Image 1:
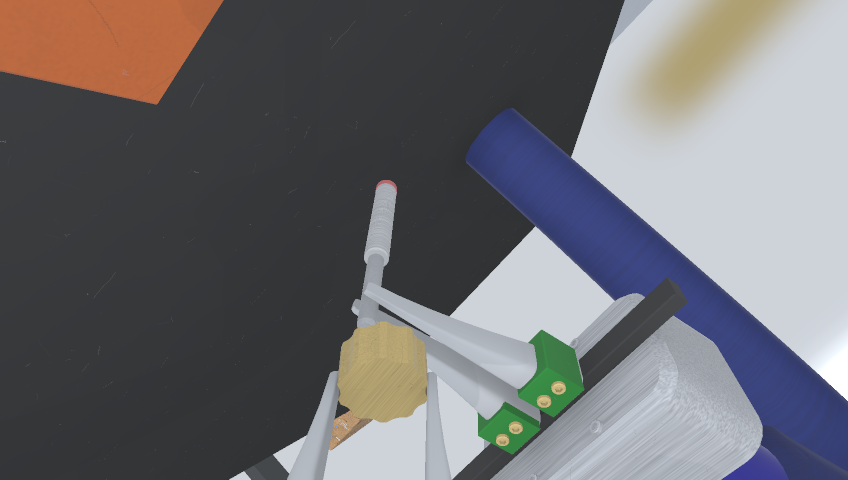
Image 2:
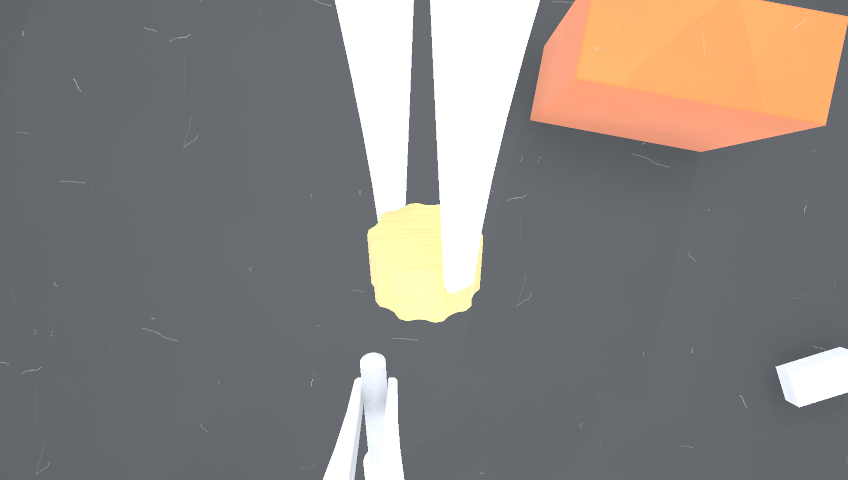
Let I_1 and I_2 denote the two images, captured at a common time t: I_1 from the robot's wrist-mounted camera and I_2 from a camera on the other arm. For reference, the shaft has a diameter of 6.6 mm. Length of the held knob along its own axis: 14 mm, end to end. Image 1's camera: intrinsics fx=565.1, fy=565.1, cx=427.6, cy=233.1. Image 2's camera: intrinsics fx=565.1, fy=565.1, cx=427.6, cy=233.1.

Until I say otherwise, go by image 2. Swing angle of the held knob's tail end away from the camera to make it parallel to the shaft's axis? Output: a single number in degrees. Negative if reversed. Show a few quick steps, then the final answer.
If it were straight, the held knob would be seen about 51° from end-on
It's seen about 47° from end-on
Its tail end leans 51 - 47 = 4° closer to the camera, so its leading end points farther from the camera
=> 4

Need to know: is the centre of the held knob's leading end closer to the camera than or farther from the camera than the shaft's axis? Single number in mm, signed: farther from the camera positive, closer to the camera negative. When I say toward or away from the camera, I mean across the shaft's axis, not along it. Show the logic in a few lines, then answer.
Image 2: leading end at (425, 283), shaft at (372, 358)
Image 1: leading end at (383, 354), shaft at (366, 327)
Let g be the gap along the axis, d the offset away from image 2's camera, and s the offset to the right in image 2
s ≈ 13.4 mm
In image 2 it looks 15.4 mm out along the axis: 0.69 g + 0.72 d - 0.05 s = 15.4
In image 1 it looks 6.1 mm across the axis (right is positive): -0.94 d + 0.34 s = 6.1
Solving: g = 25.0 mm, d = -1.6 mm
=> -1.6

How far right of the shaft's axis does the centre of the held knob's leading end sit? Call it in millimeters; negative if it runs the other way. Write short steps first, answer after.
Leading end at (425, 283), shaft at (372, 358)
Gap along the axis ≈ 24.9 mm
Pushed straight on, it lands at (425, 360)
Its miss has a component of 53.2 px right
Scale that way ≈ 3.96 px/mm
Offset = 53.2 / 3.96 = 13.4 mm
=> 13.4

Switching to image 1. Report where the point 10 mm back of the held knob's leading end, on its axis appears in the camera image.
(383, 380)

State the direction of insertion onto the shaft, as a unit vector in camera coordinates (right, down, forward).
[0.00, -0.50, 0.86]

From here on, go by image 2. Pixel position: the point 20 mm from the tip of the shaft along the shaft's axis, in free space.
(367, 297)

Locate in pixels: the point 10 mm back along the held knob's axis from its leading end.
(425, 249)

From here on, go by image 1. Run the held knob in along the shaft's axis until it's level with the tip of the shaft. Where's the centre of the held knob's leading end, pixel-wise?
(389, 301)
